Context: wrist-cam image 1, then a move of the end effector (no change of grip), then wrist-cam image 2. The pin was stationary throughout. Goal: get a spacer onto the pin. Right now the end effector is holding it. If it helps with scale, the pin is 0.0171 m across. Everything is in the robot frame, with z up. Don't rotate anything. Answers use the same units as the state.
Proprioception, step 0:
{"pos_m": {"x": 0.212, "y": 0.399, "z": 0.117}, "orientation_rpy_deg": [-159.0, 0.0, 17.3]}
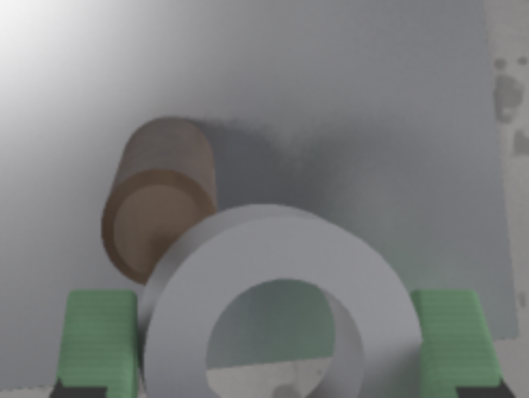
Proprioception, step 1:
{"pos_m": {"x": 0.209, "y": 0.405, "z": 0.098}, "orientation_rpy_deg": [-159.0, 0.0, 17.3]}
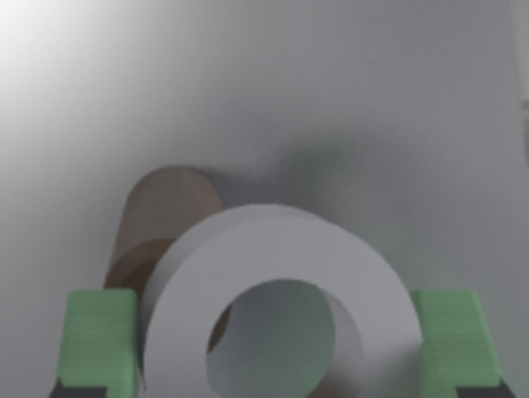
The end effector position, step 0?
{"x": 0.212, "y": 0.399, "z": 0.117}
